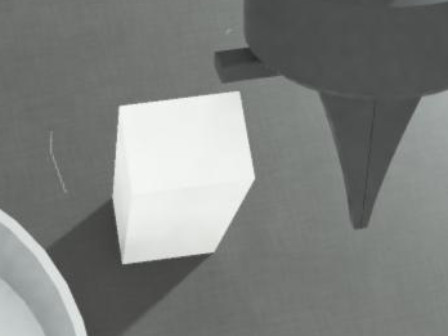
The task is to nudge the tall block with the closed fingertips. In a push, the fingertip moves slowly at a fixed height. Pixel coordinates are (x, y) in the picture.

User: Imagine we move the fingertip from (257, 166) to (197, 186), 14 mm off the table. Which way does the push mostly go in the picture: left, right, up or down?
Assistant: left

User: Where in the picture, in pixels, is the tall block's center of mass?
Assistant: (173, 189)

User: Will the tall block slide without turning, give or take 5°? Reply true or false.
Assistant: false
